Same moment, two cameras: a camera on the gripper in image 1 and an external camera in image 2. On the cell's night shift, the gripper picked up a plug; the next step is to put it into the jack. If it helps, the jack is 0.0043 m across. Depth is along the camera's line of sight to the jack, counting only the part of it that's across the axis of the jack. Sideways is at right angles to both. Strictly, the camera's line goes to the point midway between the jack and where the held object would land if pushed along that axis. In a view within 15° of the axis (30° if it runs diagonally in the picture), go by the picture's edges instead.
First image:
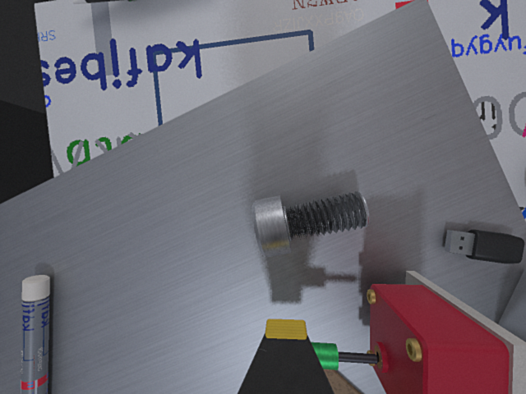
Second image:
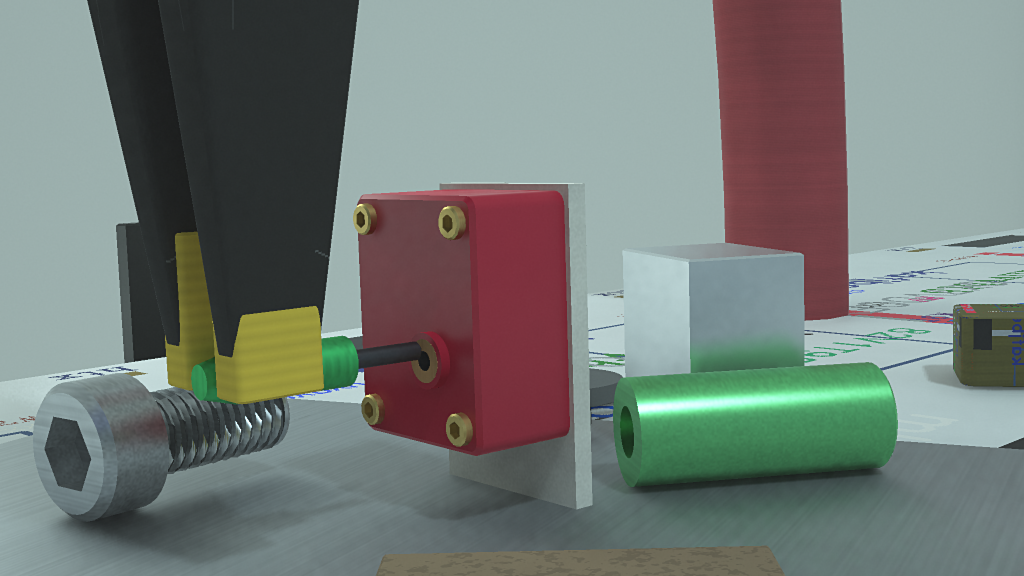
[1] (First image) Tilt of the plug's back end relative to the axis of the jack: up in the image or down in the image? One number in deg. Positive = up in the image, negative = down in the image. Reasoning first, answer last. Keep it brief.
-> Tip at (377, 359)
20 mm back along its center line: (331, 356)
If it were straight, that would be at (331, 357)
The difference has a component of 1.1 px up in the image
At about 2.58 px/mm, that's 1.1 / 2.58 = 0.4 mm
Its back end leans asin(0.4 / 20) = 1° that way, so its tip points down in the image
Final answer: 1
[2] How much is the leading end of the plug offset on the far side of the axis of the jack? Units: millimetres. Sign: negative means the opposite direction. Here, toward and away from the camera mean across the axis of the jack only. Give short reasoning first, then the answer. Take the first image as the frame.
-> The first image: tip at (377, 359), jack at (377, 356)
The second image: tip at (417, 350), jack at (424, 361)
Let g be the gap along the axis, d the offset away from the first image's camera, and s the offset downward in the first image
s ≈ 0.9 mm
In the first image it looks 0.5 mm out along the axis: 0.96 g + 0.29 d = 0.5
In the second image it looks -2.4 mm across the axis (down is positive): 0.93 d - 0.37 s = -2.4
Solving: g = 1.2 mm, d = -2.2 mm
Final answer: -2.2
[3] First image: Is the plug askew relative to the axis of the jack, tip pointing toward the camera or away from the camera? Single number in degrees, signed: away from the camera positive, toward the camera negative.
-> 1
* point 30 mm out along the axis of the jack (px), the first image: (311, 354)
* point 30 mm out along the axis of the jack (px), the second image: (301, 380)
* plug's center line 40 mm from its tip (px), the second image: (247, 375)
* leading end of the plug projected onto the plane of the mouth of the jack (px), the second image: (422, 349)
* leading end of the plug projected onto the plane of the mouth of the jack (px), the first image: (379, 359)
